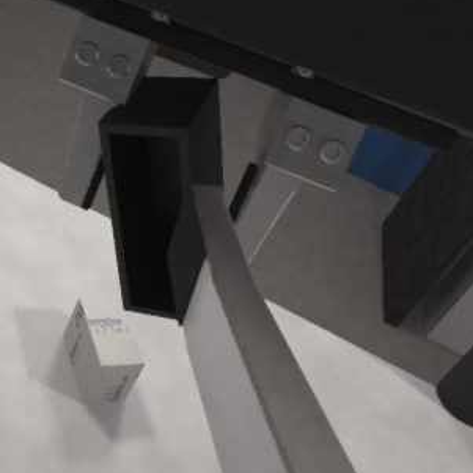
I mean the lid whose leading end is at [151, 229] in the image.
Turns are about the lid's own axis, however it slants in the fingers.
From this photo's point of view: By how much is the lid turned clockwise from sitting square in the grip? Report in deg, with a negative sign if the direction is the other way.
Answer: -24.6
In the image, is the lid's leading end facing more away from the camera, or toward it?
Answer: toward
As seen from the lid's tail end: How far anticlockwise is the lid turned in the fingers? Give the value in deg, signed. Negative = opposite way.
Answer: -24.6
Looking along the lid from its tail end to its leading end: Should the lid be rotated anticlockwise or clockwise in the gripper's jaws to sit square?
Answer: anticlockwise
